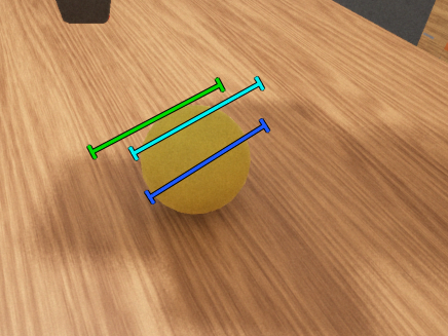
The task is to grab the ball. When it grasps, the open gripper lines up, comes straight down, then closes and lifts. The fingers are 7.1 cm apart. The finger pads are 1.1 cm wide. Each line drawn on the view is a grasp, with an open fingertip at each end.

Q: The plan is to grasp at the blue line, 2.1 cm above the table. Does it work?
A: Yes
